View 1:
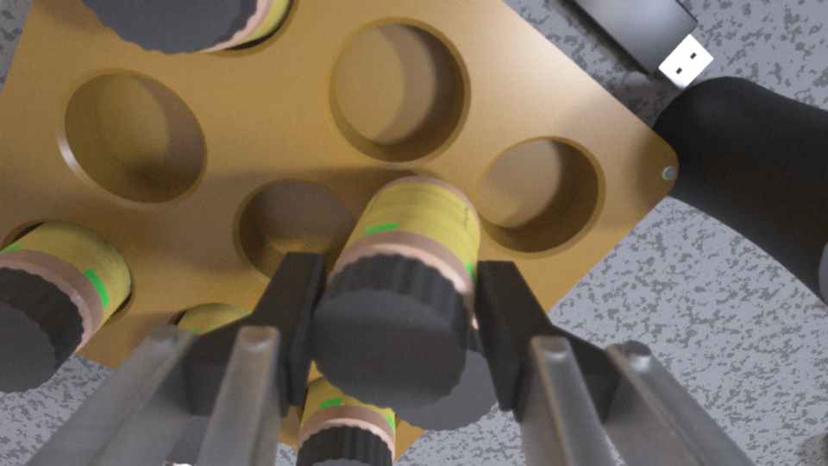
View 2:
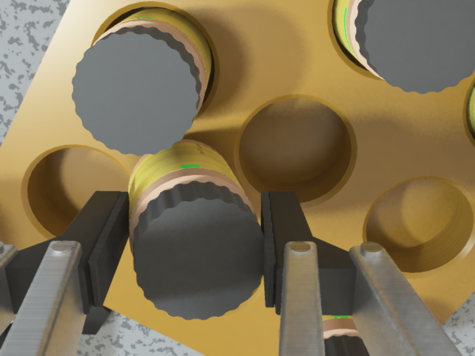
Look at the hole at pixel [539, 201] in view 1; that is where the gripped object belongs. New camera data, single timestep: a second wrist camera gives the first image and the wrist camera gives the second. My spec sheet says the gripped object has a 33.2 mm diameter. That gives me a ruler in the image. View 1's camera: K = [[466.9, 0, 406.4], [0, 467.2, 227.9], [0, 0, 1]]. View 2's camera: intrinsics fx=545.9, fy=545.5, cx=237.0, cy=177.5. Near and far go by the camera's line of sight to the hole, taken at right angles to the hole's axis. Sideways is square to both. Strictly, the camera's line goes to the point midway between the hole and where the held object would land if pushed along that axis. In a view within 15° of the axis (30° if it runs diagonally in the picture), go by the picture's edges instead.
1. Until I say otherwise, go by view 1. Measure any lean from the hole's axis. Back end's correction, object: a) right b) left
a

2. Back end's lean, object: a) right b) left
b

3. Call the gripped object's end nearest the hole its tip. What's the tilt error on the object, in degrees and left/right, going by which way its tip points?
12° right

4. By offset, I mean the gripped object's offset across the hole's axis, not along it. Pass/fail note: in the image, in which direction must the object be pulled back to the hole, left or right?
Right

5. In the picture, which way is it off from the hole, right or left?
left
